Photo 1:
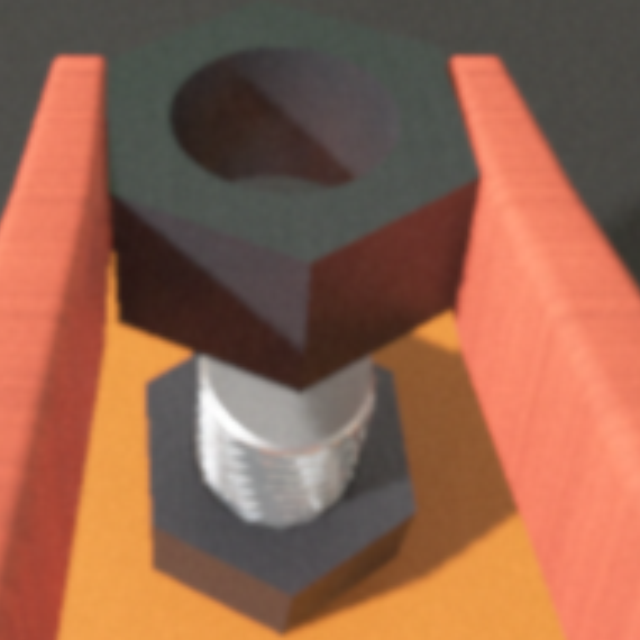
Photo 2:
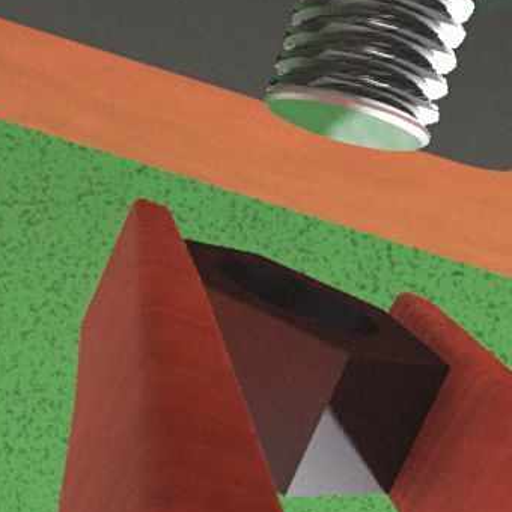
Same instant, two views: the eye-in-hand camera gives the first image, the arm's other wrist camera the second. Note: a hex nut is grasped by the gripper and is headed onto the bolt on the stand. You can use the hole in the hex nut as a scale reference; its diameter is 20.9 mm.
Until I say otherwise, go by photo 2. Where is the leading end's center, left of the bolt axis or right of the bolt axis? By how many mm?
right, 1.0 mm
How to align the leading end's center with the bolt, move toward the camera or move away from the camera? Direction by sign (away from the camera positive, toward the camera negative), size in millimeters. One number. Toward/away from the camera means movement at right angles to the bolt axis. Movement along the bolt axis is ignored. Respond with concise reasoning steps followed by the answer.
Photo 2: leading end at [295, 294], bolt at [342, 125]
Photo 1: leading end at [276, 247], bolt at [288, 368]
Let g be the gap along the axis, d the offset away from photo 2's camera, and s the offset to the right in photo 2
s ≈ 1.0 mm
In photo 2 it looks 21.2 mm out along the axis: 0.98 g + 0.22 d = 21.2
In photo 1 it looks 11.5 mm out along the axis: 0.44 g + 0.72 d - 0.53 s = 11.5
Solving: g = 20.7 mm, d = 4.0 mm
=> -4.0
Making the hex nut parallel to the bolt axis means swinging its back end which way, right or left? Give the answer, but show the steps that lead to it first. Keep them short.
Leading end at [295, 294]
10 mm back along its center line: [264, 365]
If it were straight, that would be at [270, 371]
The difference has a component of 7.1 px left
At about 8.52 px/mm, that's 7.1 / 8.52 = 0.8 mm
Its back end leans asin(0.8 / 10) = 5° that way, so its leading end points right
=> right
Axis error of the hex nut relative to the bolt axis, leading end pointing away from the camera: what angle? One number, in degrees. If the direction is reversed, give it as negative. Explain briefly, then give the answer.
If it were straight, the hex nut would be seen about 89° from end-on
It's seen about 101° from end-on
Its back end leans 101 - 89 = 12° away from the camera, so its leading end points toward the camera
=> -12
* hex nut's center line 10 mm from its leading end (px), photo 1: [280, 172]
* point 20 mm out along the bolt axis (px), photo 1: [303, 278]
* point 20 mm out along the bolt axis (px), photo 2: [289, 284]
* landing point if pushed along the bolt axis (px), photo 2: [348, 134]
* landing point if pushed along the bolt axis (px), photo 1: [264, 343]
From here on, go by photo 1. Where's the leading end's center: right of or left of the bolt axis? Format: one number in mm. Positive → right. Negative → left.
-3.0
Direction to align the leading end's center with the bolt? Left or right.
right
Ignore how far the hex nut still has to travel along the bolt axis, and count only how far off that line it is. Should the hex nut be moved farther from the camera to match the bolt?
No
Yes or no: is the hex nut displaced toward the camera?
No
